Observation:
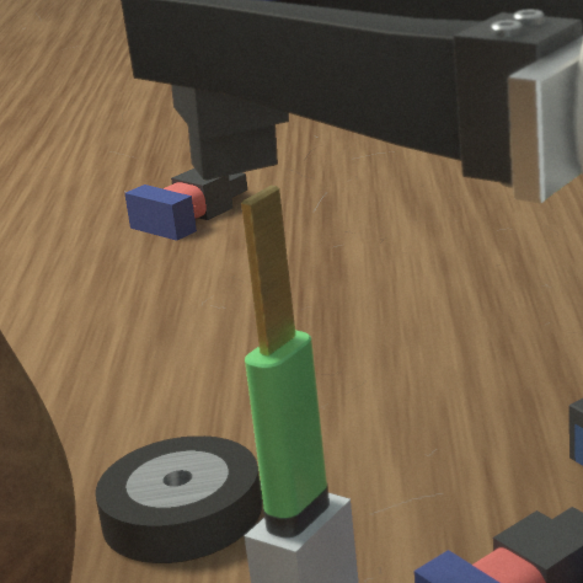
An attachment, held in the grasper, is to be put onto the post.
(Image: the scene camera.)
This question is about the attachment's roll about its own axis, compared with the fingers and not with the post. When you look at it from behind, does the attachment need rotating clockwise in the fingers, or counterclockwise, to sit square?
counterclockwise

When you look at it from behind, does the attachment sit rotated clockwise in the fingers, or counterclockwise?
clockwise

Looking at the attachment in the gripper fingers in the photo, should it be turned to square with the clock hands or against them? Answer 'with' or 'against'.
against

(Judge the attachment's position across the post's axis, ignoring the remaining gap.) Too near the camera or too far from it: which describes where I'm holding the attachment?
Too far from it.

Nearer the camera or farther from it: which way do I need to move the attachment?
Nearer the camera.

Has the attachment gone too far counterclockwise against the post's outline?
No

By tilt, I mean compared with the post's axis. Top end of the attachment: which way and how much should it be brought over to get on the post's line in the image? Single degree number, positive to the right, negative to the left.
-2°

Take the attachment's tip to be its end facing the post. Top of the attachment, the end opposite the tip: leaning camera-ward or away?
Camera-ward

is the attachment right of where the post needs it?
no

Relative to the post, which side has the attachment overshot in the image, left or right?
Left

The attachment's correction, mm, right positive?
5.2 mm
